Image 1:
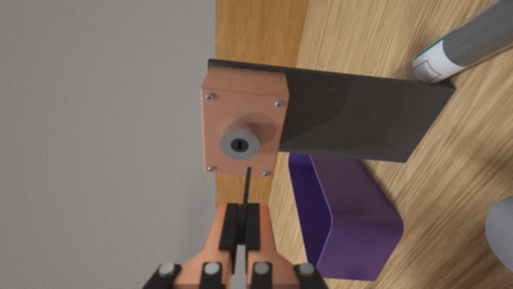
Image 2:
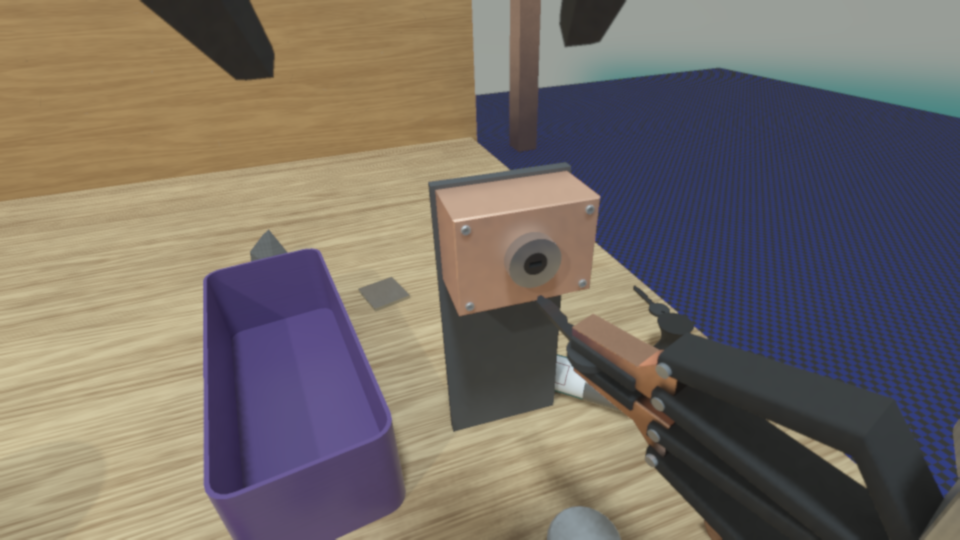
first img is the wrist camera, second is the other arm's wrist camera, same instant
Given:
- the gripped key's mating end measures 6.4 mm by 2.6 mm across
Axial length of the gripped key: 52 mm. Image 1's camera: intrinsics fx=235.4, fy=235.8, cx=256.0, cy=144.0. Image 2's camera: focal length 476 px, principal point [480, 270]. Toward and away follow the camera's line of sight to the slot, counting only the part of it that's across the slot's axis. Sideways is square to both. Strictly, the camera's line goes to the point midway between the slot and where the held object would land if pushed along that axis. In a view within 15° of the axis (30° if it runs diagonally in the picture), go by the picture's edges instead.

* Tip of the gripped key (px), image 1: [249, 168]
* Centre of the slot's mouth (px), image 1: [239, 145]
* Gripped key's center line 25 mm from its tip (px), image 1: [246, 197]
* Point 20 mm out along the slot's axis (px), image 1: [237, 166]
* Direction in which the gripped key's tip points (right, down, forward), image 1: [0.05, -0.56, 0.83]
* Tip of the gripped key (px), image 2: [539, 297]
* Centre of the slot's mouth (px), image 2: [535, 264]
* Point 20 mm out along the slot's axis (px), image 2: [552, 286]
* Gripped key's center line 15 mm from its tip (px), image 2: [556, 314]
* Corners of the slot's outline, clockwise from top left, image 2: [529, 262], [542, 260], [542, 265], [529, 267]
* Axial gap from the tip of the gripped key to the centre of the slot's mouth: 0.016 m
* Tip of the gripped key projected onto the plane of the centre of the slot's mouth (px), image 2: [526, 279]
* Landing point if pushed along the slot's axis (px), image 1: [250, 151]
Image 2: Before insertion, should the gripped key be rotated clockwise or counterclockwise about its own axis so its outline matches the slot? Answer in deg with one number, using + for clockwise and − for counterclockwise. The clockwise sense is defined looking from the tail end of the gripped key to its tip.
6
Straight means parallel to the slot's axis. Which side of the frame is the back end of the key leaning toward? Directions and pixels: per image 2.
Right
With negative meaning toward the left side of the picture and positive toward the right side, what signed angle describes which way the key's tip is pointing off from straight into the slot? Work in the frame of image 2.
-5°
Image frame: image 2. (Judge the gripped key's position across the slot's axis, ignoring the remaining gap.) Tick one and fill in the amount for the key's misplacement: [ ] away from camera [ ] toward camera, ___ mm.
Away from camera, 4 mm
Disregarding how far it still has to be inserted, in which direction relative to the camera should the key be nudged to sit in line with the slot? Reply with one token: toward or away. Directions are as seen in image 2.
toward
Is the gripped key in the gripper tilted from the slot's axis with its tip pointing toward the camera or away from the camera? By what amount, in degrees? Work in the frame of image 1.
5° away
